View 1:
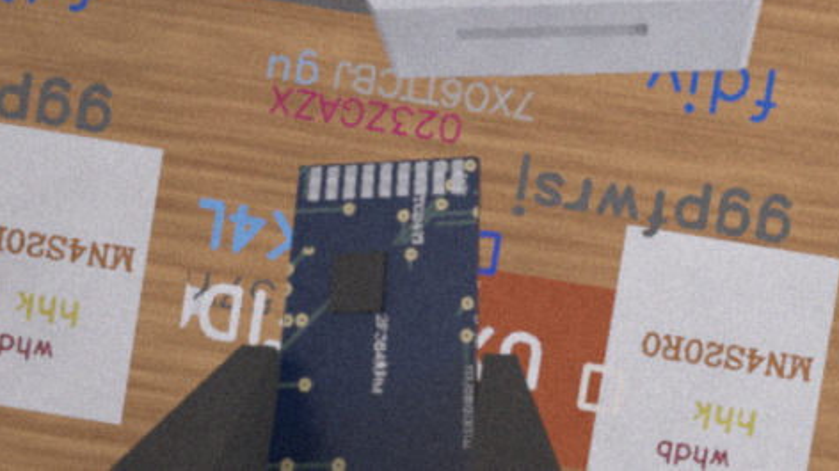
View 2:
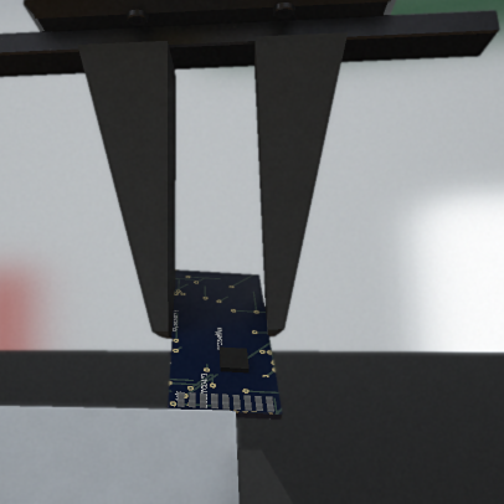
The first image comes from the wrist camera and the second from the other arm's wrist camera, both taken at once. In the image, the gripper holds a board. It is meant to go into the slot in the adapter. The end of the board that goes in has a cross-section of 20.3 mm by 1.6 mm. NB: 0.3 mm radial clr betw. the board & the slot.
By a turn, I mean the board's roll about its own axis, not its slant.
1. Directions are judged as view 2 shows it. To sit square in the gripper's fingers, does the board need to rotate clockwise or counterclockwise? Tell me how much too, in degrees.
8 degrees counterclockwise

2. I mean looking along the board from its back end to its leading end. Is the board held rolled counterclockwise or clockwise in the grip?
Counterclockwise
